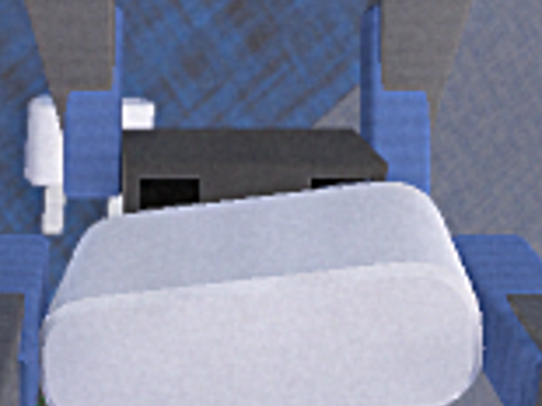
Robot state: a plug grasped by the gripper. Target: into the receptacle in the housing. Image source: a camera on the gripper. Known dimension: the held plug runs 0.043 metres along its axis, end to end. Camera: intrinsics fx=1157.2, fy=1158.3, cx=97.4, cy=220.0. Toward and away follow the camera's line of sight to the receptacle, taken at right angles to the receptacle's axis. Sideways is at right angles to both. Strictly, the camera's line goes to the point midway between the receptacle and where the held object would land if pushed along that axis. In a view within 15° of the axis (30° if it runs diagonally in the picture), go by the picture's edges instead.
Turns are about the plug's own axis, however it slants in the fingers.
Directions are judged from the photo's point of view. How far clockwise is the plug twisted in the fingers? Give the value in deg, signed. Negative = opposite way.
-10
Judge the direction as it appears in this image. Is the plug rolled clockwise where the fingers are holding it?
no
